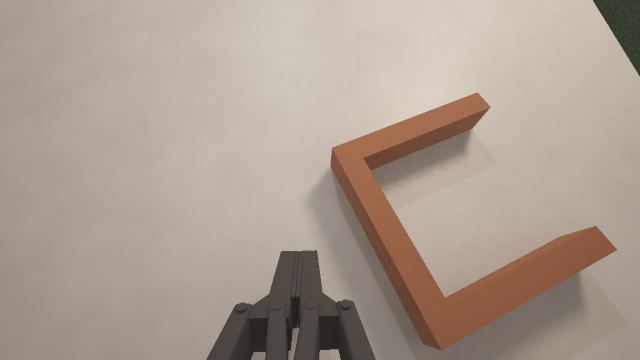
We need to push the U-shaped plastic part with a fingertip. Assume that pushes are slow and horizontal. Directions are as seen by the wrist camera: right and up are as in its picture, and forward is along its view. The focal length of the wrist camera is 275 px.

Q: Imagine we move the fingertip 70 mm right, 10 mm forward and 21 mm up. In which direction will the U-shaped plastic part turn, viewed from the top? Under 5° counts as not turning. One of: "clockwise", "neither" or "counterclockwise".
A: neither

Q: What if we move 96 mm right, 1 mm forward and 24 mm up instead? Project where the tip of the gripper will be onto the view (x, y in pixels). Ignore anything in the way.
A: (462, 224)
